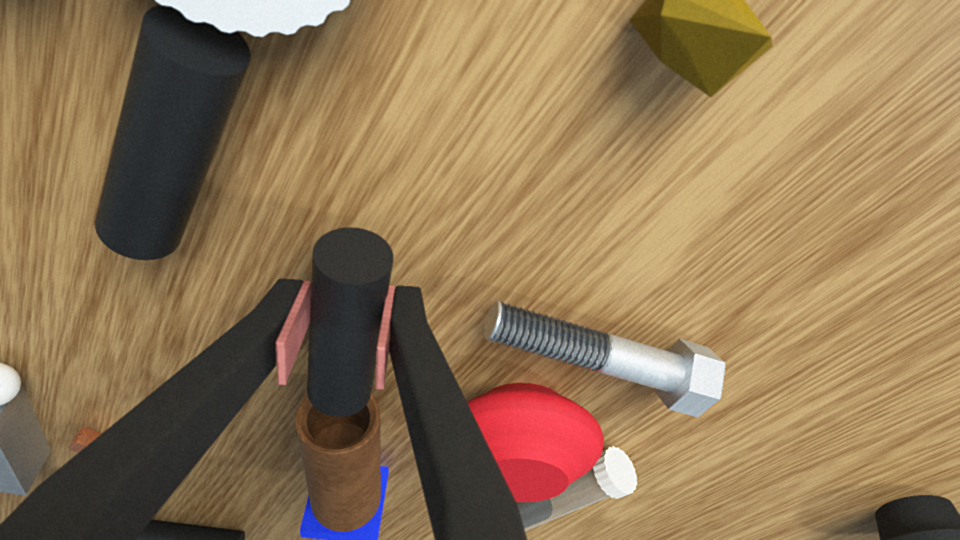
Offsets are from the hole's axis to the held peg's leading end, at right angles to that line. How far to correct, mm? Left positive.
1 mm
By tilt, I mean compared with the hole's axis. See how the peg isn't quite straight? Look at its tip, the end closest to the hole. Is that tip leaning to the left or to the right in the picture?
Left
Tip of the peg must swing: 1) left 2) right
2
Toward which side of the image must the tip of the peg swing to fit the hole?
Right
